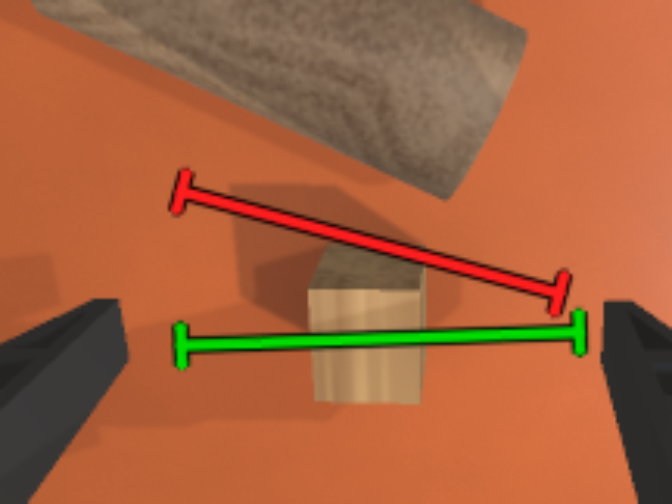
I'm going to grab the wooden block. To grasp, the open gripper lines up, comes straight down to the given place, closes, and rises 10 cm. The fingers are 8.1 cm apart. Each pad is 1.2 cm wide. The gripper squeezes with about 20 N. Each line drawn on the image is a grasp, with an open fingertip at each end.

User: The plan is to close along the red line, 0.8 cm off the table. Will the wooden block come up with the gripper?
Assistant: No.
